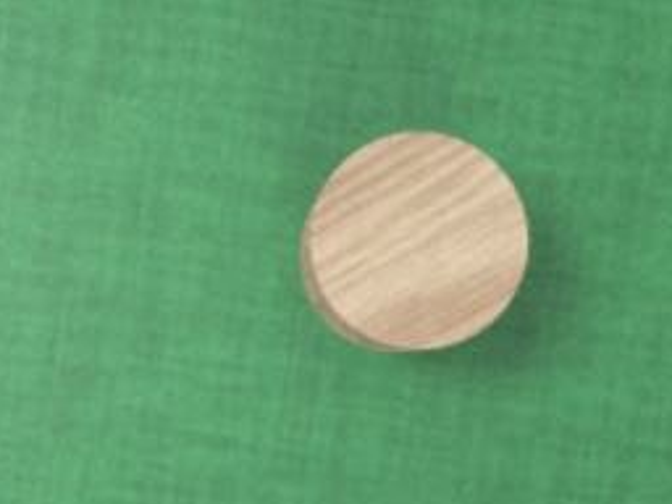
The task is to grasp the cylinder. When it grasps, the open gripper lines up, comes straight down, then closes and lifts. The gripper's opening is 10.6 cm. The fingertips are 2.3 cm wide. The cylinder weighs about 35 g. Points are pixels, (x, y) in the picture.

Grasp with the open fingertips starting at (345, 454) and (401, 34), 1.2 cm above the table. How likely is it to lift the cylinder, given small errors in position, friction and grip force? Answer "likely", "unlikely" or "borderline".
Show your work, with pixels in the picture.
Way in: clear.
The fingers overlap it by 1.8 cm from their tips.
Width at the pads: 4.9 cm
Once gripped, the pads press on it head-on.
Weight: about 35 g
Center of mass: (406, 248), 0.8 cm horizontally from the middle of where it's gripped
The pads can hold that.
Answer: likely
